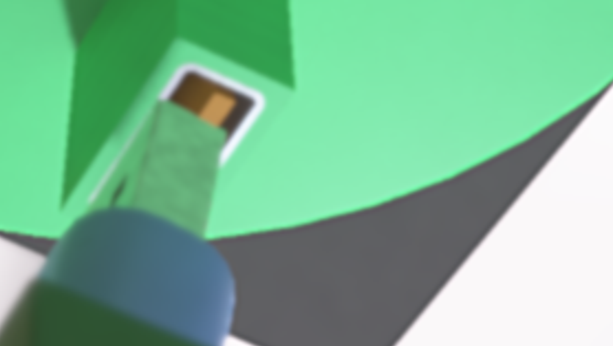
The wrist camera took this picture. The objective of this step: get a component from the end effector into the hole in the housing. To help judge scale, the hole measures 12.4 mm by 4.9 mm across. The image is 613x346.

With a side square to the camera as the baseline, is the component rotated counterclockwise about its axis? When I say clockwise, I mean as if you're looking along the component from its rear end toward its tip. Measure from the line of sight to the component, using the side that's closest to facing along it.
No
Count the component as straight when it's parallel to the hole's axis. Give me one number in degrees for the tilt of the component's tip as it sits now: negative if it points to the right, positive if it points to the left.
-8°
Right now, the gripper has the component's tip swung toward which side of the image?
Right
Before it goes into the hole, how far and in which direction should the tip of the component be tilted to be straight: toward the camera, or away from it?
3° toward the camera
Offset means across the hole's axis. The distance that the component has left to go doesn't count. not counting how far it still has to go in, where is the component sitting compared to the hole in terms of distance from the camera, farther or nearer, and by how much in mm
nearer, 0.9 mm
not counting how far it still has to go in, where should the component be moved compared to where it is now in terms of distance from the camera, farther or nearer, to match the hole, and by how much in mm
farther, 0.9 mm
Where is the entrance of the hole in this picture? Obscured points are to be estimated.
(174, 153)
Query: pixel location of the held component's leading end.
(147, 182)
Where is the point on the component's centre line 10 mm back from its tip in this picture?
(119, 291)
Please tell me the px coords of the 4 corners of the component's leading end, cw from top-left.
(160, 94), (228, 130), (136, 265), (70, 231)
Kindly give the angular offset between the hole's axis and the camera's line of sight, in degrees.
39°
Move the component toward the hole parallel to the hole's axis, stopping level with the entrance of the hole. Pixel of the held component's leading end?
(149, 141)
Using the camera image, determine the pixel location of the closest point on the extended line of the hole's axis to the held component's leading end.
(173, 194)
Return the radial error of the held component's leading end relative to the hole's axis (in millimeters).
1.8 mm
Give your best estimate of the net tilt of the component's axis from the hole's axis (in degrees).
8°
